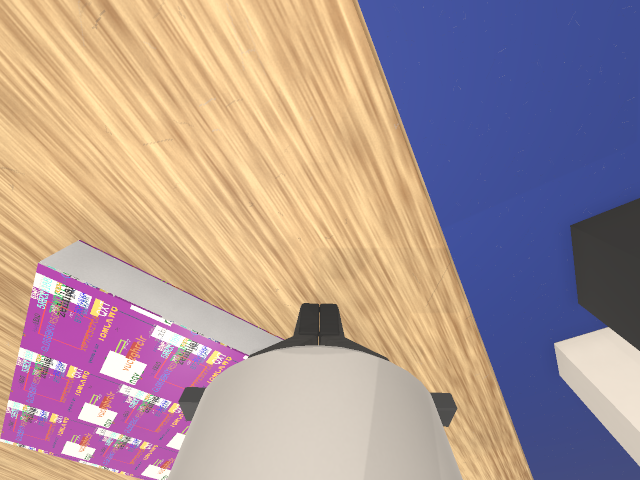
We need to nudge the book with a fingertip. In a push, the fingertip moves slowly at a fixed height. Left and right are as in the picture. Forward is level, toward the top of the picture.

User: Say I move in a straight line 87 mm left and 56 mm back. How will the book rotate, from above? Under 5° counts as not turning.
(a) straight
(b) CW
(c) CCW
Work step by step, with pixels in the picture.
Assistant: The push goes from [319, 312] to [183, 376].
In the picture, it goes mostly left.
The center of mass is at [137, 395]. Projected to the push's height, it's at [133, 402].
The push's line passes through the center of mass.
Pushing left, through the center of mass, slides it with almost no turn.
Answer: a
